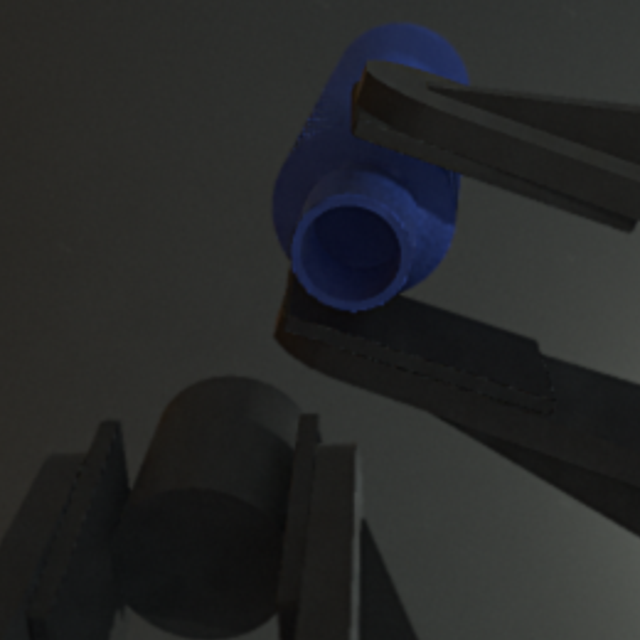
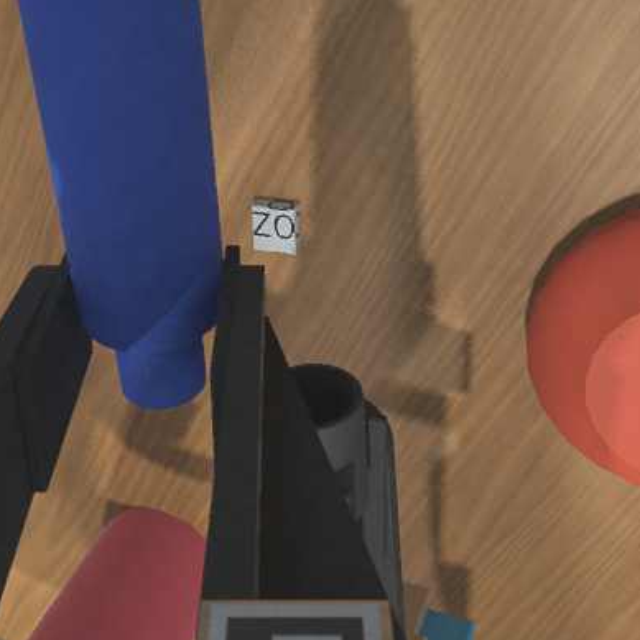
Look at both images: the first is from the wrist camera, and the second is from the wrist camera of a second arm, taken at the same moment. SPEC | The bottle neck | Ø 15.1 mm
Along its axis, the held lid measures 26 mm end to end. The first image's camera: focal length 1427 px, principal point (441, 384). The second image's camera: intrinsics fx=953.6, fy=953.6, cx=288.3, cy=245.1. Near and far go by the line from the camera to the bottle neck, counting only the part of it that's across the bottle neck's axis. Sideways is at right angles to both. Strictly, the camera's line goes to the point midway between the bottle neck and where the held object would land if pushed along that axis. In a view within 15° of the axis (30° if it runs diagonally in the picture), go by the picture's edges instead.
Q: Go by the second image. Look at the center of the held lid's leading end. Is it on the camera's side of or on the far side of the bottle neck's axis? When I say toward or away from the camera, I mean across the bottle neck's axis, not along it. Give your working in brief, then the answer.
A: The second image: leading end at (309, 395), bottle neck at (164, 381)
The first image: leading end at (236, 446), bottle neck at (350, 254)
Let g be the gap along the axis, d the offset away from the second image's camera, and s the offset to the right in the second image
s ≈ 25.9 mm
In the second image it looks 6.6 mm out along the axis: 0.77 g - 0.64 d + 0.06 s = 6.6
In the first image it looks -6.4 mm across the axis (right is positive): -0.99 d - 0.15 s = -6.4
Solving: g = 8.7 mm, d = 2.5 mm
Answer: Far side

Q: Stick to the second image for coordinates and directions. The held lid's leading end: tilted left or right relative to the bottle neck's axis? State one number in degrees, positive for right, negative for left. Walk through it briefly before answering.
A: Leading end at (309, 395)
10 mm back along its center line: (313, 436)
If it were straight, that would be at (311, 434)
The difference has a component of 2.2 px right
At about 5.24 px/mm, that's 2.2 / 5.24 = 0.4 mm
Its tail end leans asin(0.4 / 10) = 2° that way, so its leading end points left
Answer: -2

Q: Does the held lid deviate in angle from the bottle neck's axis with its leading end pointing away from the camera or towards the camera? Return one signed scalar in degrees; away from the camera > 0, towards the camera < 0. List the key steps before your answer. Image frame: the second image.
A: Leading end at (309, 395)
10 mm back along its center line: (313, 436)
If it were straight, that would be at (311, 434)
The difference has a component of 1.8 px towards the camera
At about 3.73 px/mm, that's 1.8 / 3.73 = 0.5 mm
Its tail end leans asin(0.5 / 10) = 3° that way, so its leading end points away from the camera
Answer: 3

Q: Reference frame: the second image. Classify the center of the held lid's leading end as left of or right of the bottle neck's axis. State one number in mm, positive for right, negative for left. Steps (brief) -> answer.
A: Leading end at (309, 395), bottle neck at (164, 381)
Gap along the axis ≈ 8.6 mm
Pushed straight on, it lands at (308, 358)
Its miss has a component of 145.5 px right
Scale that way ≈ 5.62 px/mm
Offset = 145.5 / 5.62 = 25.9 mm
Answer: 25.9
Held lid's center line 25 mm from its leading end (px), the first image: (202, 562)
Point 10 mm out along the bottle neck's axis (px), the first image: (342, 282)
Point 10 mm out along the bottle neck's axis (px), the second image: (170, 423)
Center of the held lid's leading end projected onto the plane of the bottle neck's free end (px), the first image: (248, 415)

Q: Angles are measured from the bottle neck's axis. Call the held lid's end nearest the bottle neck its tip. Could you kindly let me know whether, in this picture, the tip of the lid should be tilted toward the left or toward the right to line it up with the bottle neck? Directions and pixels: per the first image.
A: The tip should be tilted toward the right.

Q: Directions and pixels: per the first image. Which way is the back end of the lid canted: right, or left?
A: It's canted right.
